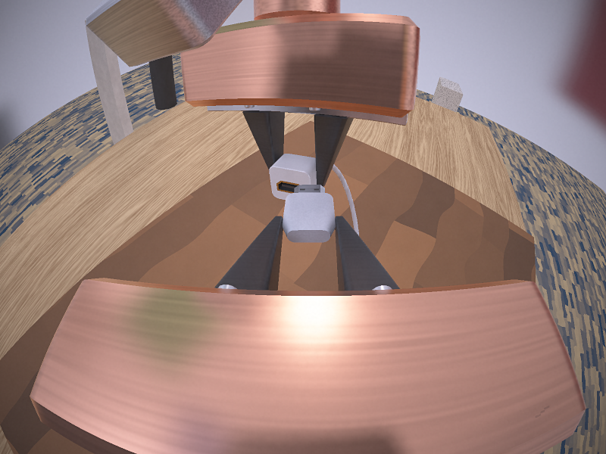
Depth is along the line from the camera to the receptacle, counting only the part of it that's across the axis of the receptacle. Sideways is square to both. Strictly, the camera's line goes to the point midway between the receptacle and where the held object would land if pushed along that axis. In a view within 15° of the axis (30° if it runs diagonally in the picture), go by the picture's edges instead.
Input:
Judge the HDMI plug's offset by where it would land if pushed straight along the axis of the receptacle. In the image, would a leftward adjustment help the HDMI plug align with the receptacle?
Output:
Yes

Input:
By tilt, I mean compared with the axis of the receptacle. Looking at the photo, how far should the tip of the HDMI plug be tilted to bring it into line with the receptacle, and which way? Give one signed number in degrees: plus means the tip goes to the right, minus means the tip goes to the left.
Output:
17°

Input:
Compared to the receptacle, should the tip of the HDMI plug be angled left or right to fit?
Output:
Right.

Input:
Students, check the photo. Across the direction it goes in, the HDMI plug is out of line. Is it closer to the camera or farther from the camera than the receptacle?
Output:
Closer

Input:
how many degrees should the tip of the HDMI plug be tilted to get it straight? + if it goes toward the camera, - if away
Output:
+13°

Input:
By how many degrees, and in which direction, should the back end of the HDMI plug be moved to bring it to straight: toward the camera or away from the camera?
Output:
13°, away from the camera

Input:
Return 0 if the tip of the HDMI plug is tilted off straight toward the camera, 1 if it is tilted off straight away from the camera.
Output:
1
